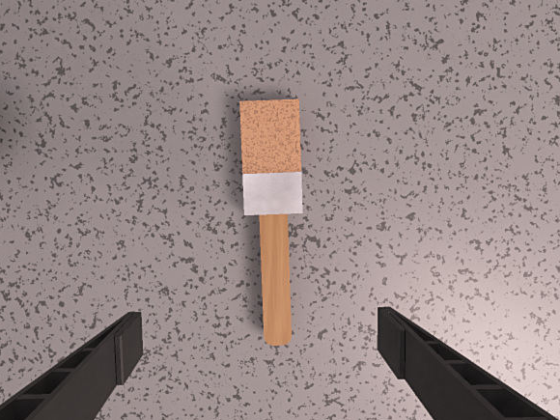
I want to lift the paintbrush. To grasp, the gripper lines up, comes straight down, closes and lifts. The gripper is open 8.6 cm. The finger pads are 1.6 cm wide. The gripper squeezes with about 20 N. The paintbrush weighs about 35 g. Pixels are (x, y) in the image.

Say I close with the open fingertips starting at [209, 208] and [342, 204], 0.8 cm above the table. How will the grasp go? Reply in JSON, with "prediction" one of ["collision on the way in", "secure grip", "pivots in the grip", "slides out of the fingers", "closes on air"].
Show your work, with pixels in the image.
Way in: clear.
The fingers overlap it by 0.5 cm from their tips.
Width at the pads: 3.6 cm
Once gripped, the pads press on it head-on.
Weight: about 35 g
Center of mass: [272, 208], 0.1 cm horizontally from the middle of where it's gripped
The pads can hold that.
Answer: {"prediction": "secure grip"}
